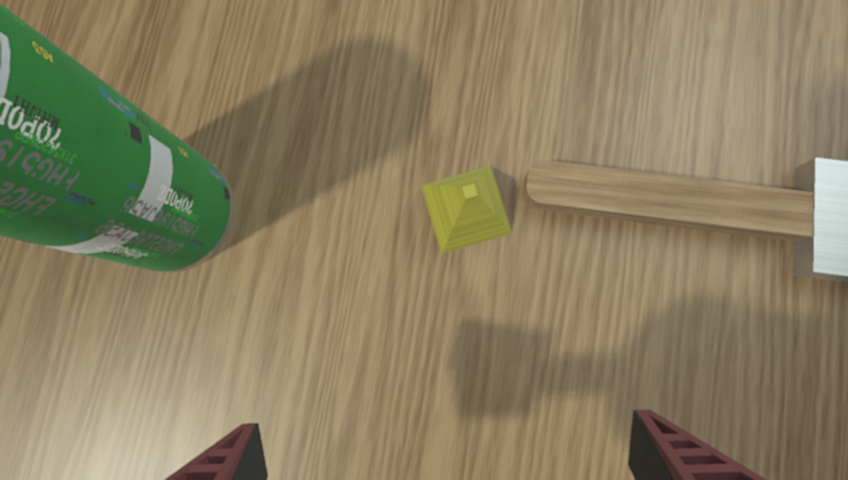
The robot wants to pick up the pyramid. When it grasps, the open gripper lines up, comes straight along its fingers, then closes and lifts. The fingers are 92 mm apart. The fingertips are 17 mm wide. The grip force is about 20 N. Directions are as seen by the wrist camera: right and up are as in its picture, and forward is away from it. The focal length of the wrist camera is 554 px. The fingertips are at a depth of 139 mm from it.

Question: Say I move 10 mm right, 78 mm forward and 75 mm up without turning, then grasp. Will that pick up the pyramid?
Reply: Yes.
